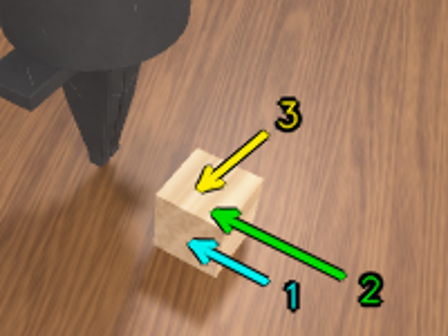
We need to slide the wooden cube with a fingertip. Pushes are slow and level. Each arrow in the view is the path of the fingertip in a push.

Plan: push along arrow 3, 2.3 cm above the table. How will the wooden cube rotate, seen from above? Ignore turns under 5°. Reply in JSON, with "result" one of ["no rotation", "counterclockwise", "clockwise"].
{"result": "counterclockwise"}
